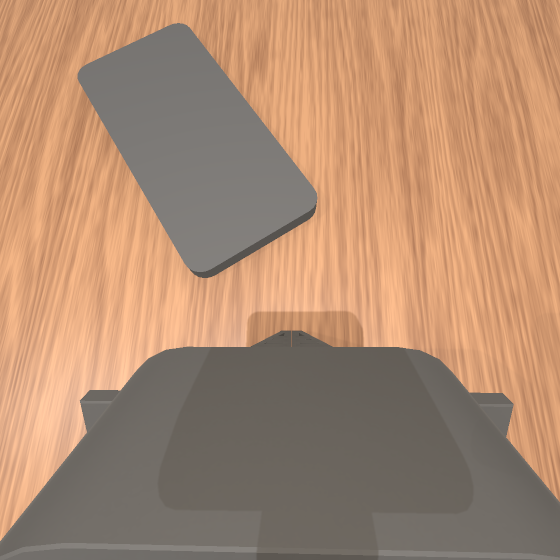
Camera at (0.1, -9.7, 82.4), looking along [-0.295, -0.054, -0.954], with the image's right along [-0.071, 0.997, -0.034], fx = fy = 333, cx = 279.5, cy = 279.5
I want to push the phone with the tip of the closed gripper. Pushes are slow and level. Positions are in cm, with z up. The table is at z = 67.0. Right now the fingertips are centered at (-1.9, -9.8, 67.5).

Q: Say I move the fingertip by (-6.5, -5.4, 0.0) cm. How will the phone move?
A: It slides, and turns clockwise by about 10° (seen from above).

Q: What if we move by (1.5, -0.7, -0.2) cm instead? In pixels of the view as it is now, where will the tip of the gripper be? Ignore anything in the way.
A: (274, 371)

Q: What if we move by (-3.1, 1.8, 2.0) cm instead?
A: (340, 257)

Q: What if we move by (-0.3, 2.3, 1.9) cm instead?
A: (351, 326)
